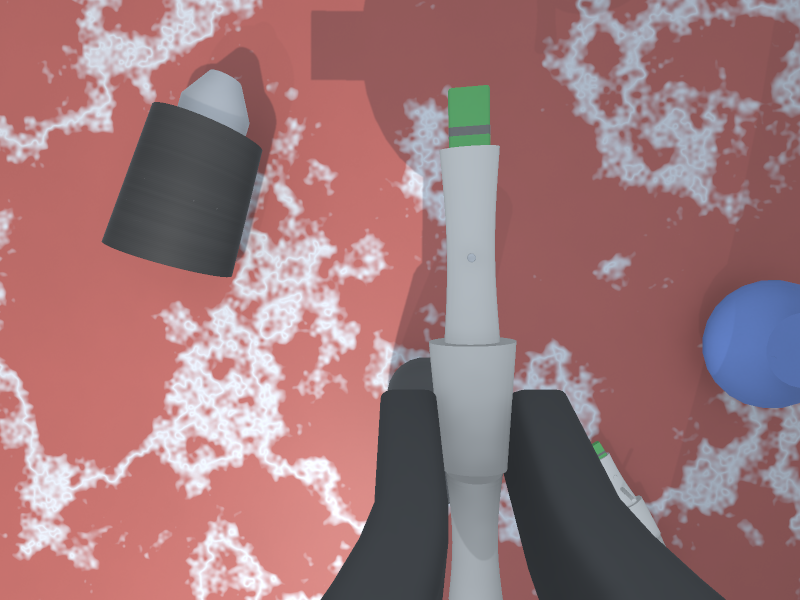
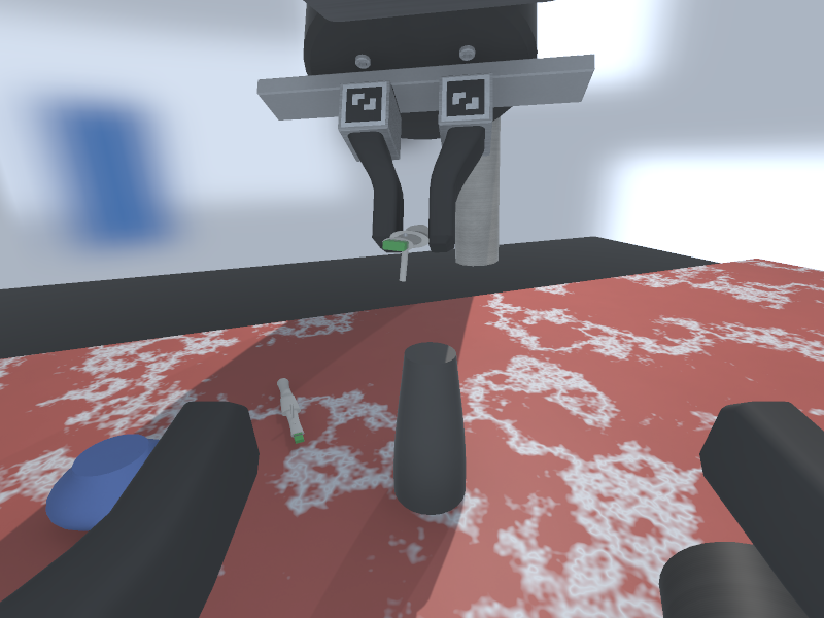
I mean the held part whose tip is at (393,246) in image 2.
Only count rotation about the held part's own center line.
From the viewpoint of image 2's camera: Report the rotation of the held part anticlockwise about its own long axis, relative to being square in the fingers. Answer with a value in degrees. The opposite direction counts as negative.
-7

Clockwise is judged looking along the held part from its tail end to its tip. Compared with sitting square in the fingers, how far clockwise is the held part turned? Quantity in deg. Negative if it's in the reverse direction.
-7
